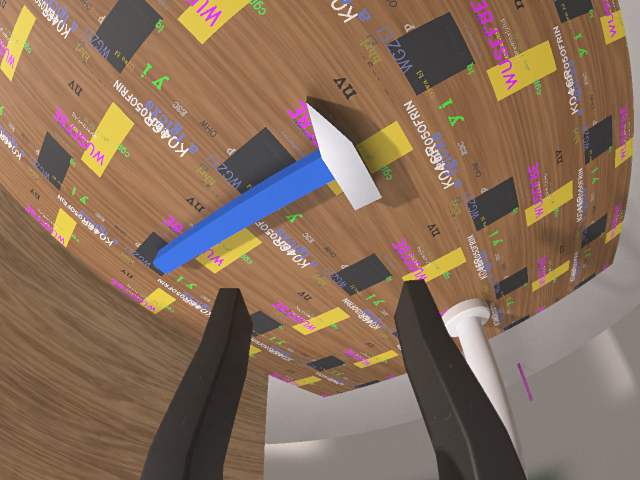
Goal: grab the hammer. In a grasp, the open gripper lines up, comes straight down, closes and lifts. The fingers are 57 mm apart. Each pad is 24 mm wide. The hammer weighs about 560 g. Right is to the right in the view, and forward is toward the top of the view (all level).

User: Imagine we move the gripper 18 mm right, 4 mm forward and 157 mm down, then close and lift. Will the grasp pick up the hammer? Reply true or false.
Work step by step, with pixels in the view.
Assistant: Open fingertips: (303, 141) and (372, 139)
Their height above the table: 20 mm
Way in: clear.
The fingers overlap it by 7 mm from their tips.
Width at the pads: 34 mm
Once gripped, the pads press on it about 10° from head-on.
Weight: about 560 g
Center of mass: (327, 168), 30 mm horizontally from the middle of where it's gripped
The pads can hold that.
Answer: true

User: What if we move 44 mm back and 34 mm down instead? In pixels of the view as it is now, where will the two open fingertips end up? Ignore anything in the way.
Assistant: (270, 304) and (370, 300)

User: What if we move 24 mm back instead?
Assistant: (257, 339) and (387, 333)
